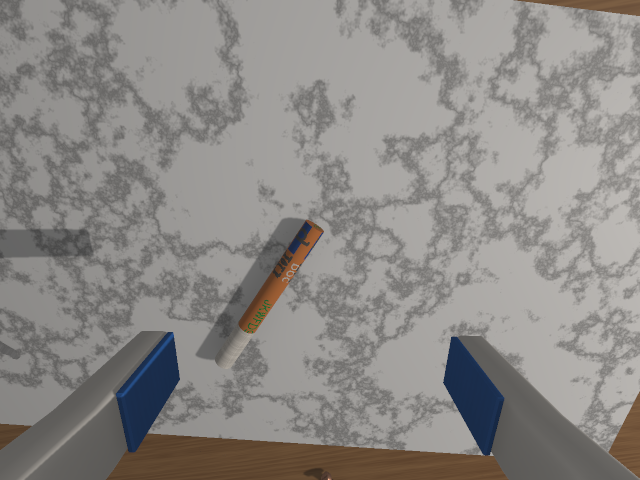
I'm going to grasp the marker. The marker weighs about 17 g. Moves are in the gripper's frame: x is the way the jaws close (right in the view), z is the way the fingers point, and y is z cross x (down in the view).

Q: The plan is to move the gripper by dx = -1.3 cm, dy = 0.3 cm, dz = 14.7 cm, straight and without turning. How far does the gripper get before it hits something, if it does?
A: About 13.7 cm

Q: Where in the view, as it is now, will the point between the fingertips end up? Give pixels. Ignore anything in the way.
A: [299, 238]

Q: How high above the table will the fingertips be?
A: -1.2 cm
